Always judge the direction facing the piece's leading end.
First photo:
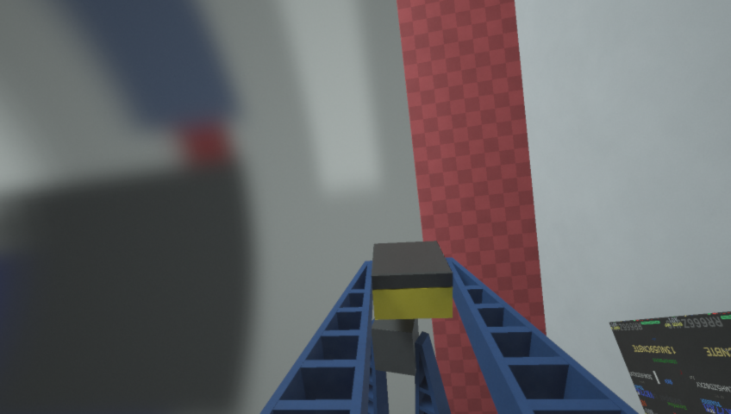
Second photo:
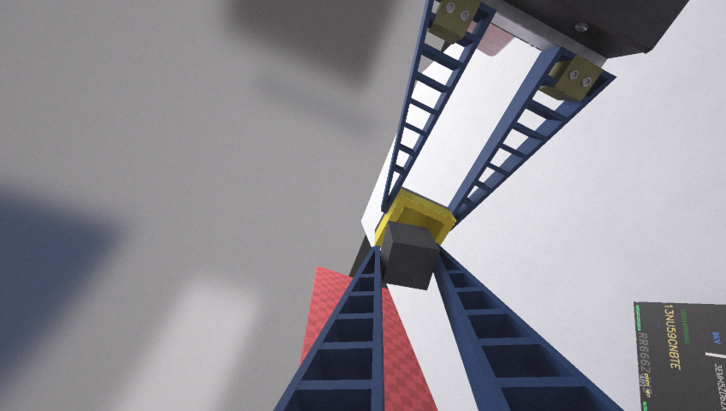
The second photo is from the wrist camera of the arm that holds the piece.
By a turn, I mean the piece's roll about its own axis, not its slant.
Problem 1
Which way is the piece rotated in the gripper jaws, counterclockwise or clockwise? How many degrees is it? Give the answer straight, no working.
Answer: 16 deg counterclockwise
